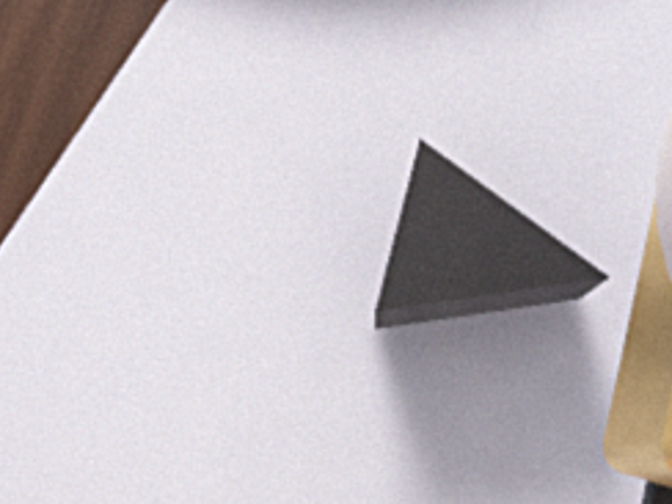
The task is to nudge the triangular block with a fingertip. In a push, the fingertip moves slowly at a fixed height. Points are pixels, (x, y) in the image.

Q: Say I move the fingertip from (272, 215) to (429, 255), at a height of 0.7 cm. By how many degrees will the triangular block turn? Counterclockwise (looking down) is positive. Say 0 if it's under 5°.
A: 0
